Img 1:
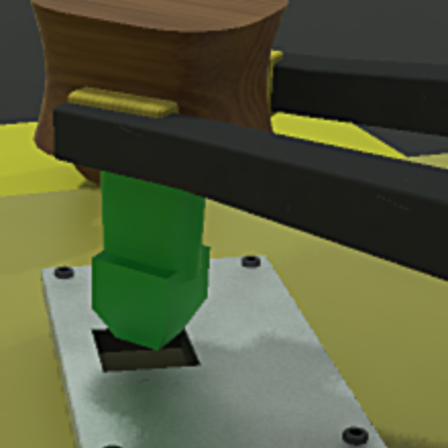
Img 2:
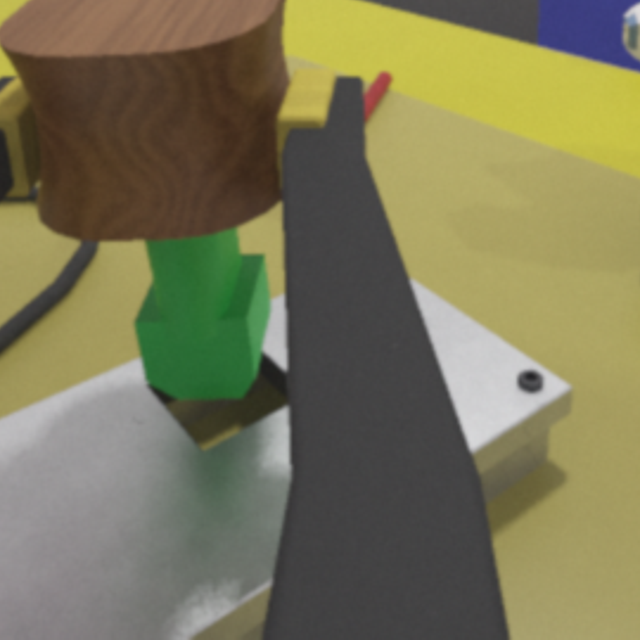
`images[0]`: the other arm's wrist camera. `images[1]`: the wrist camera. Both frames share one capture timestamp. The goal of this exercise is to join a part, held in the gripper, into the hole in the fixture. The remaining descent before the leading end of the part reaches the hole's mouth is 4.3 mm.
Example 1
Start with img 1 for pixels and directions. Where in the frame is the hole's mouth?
[144, 346]
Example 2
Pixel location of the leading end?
[149, 333]
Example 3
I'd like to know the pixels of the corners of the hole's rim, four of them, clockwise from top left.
[92, 329], [181, 324], [199, 365], [104, 371]
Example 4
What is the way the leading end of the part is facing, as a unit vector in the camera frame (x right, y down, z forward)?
[-0.01, 0.80, 0.59]
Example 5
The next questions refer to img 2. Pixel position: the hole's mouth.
[227, 389]
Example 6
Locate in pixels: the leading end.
[217, 377]
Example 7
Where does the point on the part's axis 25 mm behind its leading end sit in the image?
[198, 260]
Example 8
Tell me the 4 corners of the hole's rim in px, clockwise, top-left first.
[148, 385], [248, 338], [308, 393], [203, 449]
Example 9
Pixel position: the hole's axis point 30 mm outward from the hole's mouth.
[214, 247]
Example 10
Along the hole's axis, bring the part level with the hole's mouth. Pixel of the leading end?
[219, 396]
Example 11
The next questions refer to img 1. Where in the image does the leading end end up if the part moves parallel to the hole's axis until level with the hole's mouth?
[149, 350]
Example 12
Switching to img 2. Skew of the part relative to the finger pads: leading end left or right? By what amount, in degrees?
2 deg right
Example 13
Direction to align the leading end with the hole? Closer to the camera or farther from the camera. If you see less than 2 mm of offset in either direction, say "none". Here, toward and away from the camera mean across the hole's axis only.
none
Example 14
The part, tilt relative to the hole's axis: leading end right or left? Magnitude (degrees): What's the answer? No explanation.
3 deg right
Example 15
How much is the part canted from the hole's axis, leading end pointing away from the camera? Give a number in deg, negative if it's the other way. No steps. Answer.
1
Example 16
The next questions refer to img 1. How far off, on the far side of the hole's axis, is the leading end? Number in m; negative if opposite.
-0.0020
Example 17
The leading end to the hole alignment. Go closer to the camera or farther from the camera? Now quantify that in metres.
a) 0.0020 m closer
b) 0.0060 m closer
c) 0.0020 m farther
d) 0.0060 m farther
c
